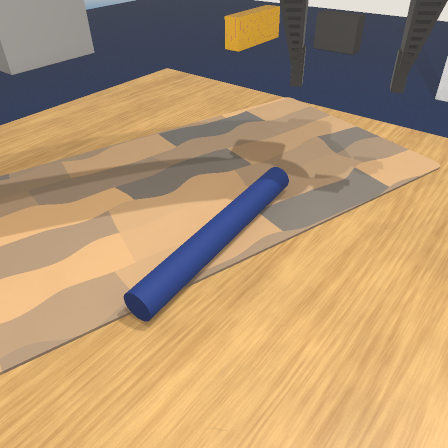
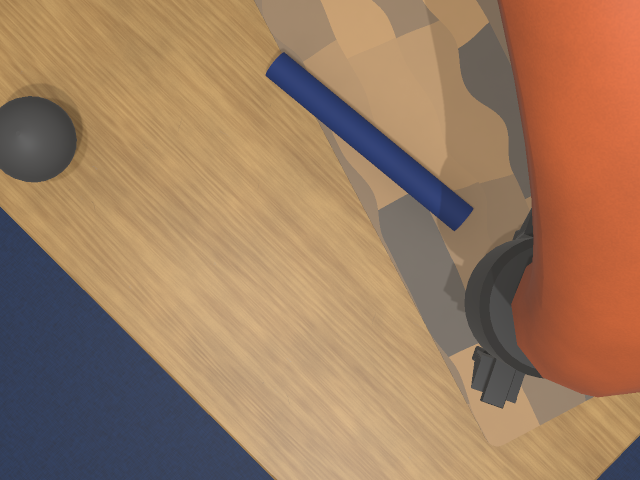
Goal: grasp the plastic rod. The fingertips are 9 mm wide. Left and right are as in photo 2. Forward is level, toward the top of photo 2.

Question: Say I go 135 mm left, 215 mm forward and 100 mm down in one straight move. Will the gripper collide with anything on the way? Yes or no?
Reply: Yes
